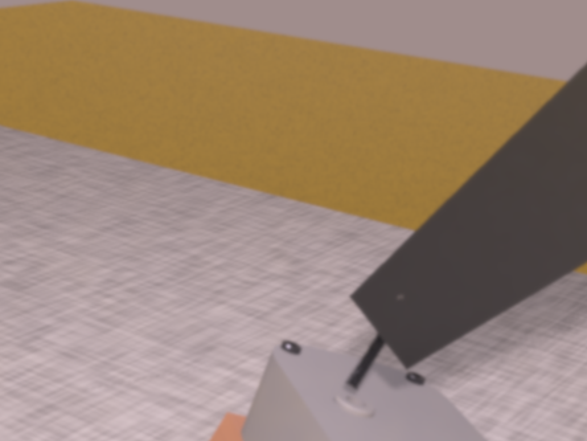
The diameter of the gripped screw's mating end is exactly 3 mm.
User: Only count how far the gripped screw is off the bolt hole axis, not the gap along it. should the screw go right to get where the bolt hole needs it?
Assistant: yes
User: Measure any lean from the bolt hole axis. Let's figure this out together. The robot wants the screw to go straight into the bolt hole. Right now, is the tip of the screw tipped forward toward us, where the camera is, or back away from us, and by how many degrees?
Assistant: Forward toward us, 14 degrees.
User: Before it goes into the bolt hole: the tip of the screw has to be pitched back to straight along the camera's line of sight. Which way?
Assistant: Away from the lens
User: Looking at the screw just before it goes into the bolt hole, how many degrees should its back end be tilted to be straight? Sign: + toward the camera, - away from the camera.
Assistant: +14°
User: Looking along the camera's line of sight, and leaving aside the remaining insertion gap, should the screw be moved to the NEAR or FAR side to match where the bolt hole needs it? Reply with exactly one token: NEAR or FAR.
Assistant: NEAR
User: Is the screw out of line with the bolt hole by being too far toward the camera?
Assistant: No
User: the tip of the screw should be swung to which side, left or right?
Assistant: right
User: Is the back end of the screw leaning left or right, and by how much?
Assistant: Right, 10°
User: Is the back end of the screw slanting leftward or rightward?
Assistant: It slants rightward.
